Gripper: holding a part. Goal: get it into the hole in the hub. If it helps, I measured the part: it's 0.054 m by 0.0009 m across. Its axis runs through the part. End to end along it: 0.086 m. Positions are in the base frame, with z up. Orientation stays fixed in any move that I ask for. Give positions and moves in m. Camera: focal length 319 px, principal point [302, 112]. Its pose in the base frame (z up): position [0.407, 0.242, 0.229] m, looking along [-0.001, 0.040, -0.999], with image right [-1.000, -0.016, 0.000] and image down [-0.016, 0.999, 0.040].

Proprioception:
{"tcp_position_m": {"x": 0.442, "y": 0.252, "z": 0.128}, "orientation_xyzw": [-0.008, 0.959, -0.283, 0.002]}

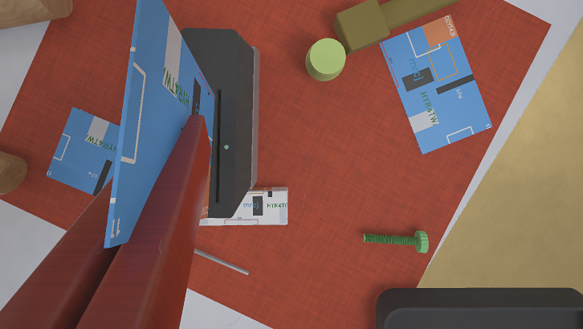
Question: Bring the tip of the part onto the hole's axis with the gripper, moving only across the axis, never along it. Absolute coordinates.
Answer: {"x": 0.442, "y": 0.250, "z": 0.128}
